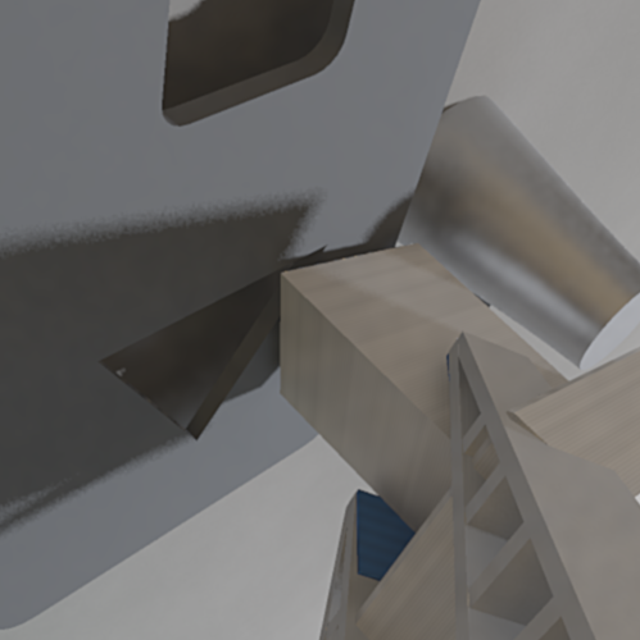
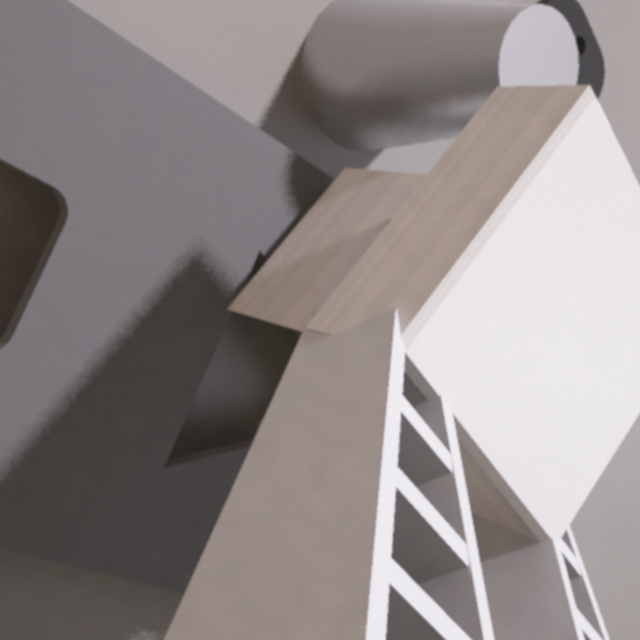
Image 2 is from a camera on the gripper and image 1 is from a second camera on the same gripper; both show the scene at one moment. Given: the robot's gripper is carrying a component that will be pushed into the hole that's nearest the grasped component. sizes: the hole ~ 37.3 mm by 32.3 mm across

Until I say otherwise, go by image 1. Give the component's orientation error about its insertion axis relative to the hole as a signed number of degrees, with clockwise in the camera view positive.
18.5°
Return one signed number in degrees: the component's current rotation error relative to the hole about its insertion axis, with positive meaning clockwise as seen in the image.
18.5
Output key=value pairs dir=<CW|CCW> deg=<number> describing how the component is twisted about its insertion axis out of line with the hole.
dir=CW deg=18.5
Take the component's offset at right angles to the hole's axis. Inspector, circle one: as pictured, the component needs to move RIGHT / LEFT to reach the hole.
Left
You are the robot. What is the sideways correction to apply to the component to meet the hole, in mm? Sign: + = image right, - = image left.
-16.1 mm
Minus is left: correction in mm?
-16.1 mm
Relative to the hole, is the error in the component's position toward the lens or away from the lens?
Away from the lens
